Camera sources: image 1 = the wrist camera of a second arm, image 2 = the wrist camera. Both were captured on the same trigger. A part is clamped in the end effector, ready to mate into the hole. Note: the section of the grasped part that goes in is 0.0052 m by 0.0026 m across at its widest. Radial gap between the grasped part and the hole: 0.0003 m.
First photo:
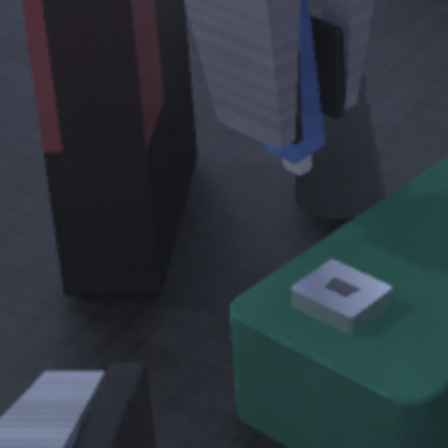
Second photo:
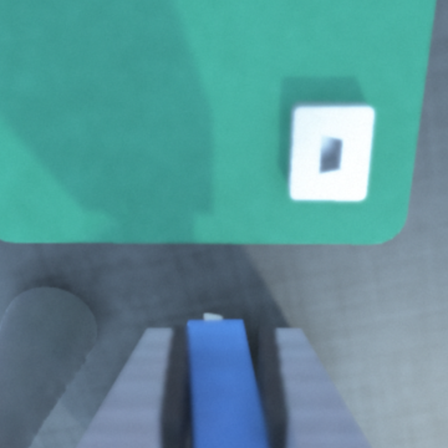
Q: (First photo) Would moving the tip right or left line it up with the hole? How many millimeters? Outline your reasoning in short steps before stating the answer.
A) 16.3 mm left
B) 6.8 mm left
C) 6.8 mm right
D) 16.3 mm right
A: Tip at (297, 170), hole at (341, 287)
Gap along the axis ≈ 5.3 mm
Pushed straight in, it lands at (298, 194)
Its miss has a component of 39.6 px left
Scale that way ≈ 5.81 px/mm
Offset = 39.6 / 5.81 = 6.8 mm
Final answer: C
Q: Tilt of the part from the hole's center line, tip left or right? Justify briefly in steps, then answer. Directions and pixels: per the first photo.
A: Tip at (297, 170)
10 mm back along its center line: (291, 123)
If it were straight, that would be at (295, 121)
The difference has a component of 4.1 px left
At about 5.72 px/mm, that's 4.1 / 5.72 = 0.7 mm
Its tail end leans asin(0.7 / 10) = 4° that way, so its tip points right
Final answer: right
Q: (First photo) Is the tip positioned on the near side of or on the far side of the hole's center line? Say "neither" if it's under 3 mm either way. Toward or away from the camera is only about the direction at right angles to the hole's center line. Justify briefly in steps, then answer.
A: The first photo: tip at (297, 170), hole at (341, 287)
The second photo: tip at (211, 324), hole at (331, 154)
Let g be the gap along the axis, d the offset away from the first photo's camera, and s the offset to the right in the first photo
s ≈ -6.8 mm
In the first photo it looks 21.2 mm out along the axis: 0.81 g + 0.59 d + 0.01 s = 21.2
In the second photo it looks -26.8 mm across the axis (right is positive): -0.97 d - 0.22 s = -26.8
Solving: g = 5.0 mm, d = 29.2 mm
Final answer: far side
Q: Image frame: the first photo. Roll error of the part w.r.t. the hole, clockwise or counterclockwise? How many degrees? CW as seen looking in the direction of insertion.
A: clockwise, 2 degrees
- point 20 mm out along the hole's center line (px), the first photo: (338, 183)
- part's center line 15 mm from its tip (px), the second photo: (220, 390)
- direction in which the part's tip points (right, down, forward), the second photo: [-0.09, -0.41, 0.91]
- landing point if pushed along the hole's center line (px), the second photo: (212, 305)
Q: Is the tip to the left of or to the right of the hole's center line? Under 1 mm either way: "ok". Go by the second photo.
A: left
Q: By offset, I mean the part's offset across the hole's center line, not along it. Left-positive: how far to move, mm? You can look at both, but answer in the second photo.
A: -20.3 mm
